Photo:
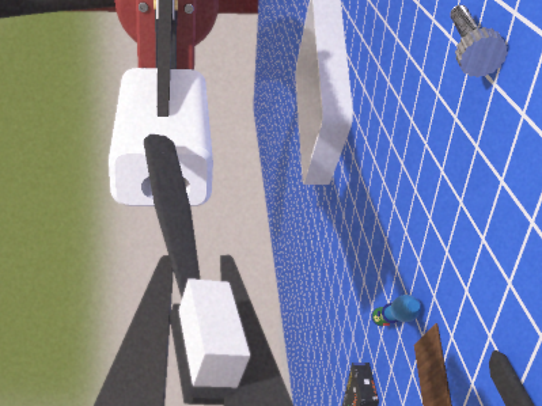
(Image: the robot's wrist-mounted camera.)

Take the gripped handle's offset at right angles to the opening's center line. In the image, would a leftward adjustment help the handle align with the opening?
No

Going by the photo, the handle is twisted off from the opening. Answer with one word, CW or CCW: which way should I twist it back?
CCW

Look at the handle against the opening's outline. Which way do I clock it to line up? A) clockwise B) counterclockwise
B

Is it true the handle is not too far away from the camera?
Yes

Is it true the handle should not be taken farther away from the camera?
No

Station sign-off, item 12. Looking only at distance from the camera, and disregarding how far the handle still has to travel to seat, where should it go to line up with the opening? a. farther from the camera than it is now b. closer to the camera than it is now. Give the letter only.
a

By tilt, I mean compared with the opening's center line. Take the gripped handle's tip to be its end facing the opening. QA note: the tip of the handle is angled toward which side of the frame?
Left

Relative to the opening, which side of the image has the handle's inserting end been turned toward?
Left

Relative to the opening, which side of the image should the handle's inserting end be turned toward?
Right

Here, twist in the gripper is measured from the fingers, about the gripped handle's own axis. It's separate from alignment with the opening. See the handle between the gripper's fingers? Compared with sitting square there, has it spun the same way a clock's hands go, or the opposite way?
It has spun the same way as a clock's hands, by 15°.

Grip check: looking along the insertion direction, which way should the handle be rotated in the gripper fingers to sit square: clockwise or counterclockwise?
Counterclockwise

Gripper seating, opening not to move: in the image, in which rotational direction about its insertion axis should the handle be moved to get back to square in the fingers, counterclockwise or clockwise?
Counterclockwise
